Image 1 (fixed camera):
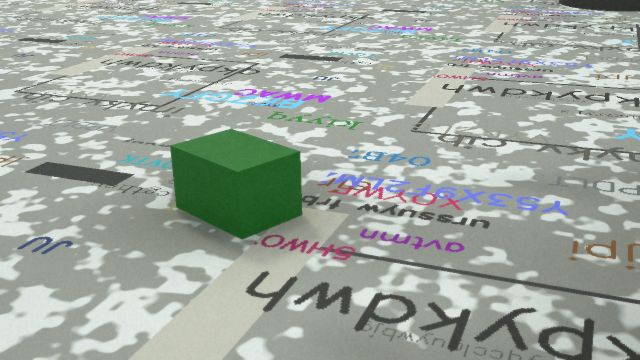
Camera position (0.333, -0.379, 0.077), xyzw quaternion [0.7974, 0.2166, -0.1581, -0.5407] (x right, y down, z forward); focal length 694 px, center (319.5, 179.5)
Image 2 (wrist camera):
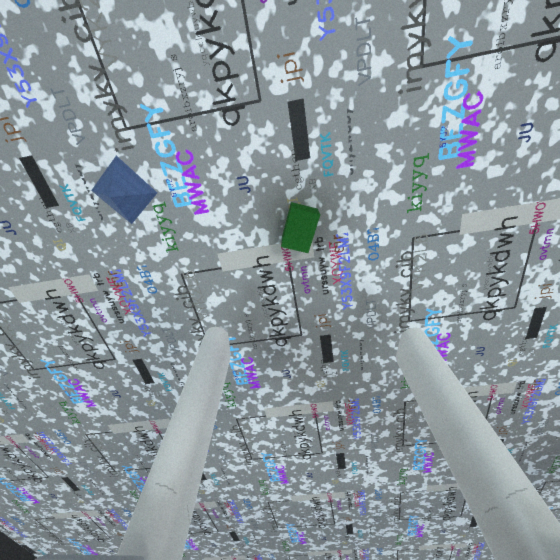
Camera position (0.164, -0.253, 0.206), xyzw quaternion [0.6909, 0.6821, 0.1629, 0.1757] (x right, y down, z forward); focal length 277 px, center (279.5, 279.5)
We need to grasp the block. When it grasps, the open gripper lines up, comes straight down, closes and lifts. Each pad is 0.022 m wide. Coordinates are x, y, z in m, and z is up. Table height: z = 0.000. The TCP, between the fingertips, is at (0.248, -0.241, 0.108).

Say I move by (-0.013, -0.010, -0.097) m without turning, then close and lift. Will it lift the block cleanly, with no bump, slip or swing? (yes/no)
yes
